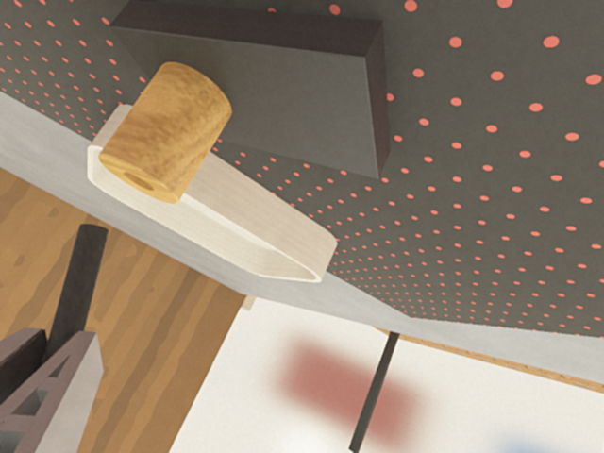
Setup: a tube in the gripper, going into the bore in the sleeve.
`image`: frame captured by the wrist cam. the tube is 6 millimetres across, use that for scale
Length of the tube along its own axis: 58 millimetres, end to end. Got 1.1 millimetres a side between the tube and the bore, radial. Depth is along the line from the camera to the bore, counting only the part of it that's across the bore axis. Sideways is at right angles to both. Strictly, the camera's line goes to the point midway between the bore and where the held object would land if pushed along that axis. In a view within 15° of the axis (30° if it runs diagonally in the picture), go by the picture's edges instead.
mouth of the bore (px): x=138, y=181
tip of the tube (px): x=94, y=228
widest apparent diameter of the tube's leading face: 30 px
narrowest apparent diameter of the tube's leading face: 7 px
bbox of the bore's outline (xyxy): [123, 171, 154, 190]
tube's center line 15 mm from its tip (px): x=77, y=293
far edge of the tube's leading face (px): x=93, y=231
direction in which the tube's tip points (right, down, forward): [0.06, -0.94, 0.34]
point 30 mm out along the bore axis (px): x=66, y=291
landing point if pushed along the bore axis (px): x=130, y=174
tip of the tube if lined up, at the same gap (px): x=104, y=234
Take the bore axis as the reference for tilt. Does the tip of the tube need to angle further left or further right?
Further right
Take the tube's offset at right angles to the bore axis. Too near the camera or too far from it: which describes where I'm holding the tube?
Too near the camera.
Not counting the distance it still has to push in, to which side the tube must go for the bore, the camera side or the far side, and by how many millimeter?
To the far side, 2 mm.
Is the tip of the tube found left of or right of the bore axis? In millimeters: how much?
2 mm left
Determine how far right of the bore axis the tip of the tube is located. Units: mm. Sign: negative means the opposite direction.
-2
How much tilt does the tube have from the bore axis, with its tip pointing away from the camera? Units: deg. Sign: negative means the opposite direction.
12
